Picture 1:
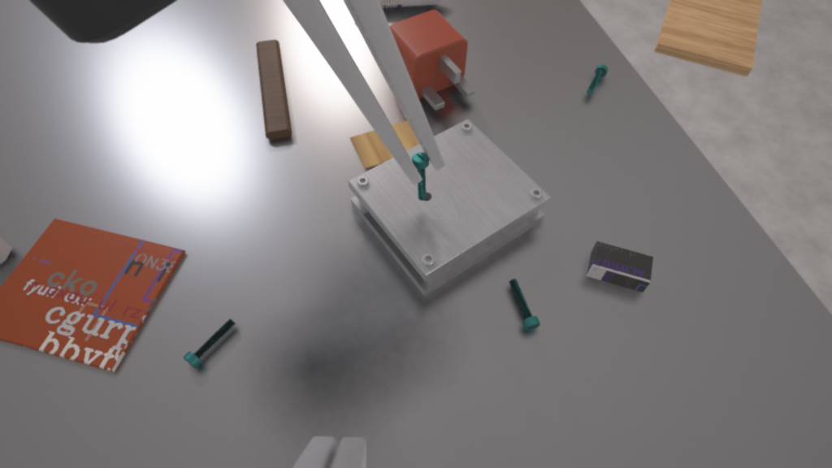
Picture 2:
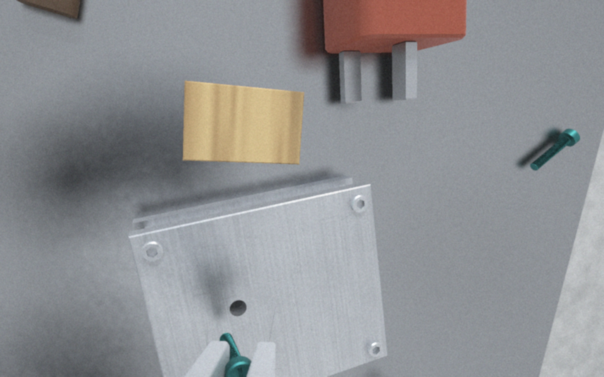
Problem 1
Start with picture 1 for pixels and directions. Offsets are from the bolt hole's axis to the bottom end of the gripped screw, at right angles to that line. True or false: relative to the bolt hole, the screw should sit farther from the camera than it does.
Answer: True
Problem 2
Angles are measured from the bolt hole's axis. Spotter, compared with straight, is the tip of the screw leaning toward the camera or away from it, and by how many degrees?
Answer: Toward the camera, 8°
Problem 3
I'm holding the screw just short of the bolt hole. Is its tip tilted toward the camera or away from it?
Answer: Toward the camera.
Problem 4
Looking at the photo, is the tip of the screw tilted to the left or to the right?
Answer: To the right.
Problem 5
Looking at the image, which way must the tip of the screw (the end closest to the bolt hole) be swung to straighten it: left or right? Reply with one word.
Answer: left
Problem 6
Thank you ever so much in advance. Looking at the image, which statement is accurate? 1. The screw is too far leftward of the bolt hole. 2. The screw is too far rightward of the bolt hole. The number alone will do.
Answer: 1
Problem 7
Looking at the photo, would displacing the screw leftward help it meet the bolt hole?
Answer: No
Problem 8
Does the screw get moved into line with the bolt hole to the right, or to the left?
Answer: right
